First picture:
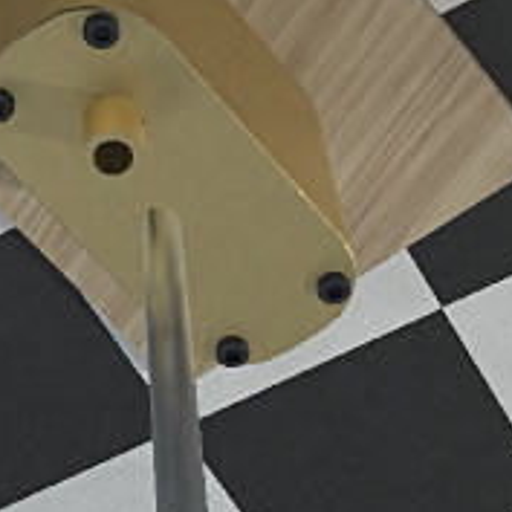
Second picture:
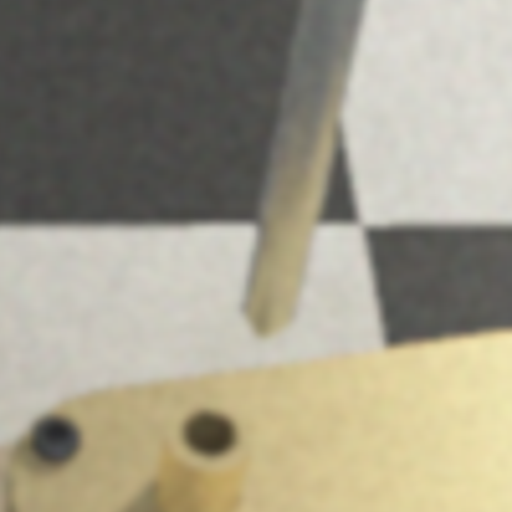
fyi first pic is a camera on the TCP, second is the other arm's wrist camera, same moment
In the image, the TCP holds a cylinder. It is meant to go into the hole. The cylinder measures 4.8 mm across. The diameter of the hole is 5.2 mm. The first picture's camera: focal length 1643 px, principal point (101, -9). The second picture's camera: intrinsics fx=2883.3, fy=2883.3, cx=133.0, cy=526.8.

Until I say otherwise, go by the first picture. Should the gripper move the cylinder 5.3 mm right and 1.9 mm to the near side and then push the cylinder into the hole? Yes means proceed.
No. That move goes the wrong way. Move the cylinder 5.3 mm left and 1.9 mm to the near side. Then slide it straight in.
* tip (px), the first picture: (159, 211)
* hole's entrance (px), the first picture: (112, 157)
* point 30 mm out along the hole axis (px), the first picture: (117, 305)
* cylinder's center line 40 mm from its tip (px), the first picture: (176, 440)
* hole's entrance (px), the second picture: (209, 433)
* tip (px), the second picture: (264, 330)
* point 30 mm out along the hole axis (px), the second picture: (254, 208)
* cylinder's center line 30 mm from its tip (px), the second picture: (316, 88)
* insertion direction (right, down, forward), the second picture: [-0.10, 0.57, 0.82]
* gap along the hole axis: 9.5 mm
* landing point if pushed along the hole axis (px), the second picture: (250, 397)
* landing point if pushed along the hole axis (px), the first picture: (156, 168)

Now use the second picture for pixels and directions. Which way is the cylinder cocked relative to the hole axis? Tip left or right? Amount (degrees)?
0 degrees
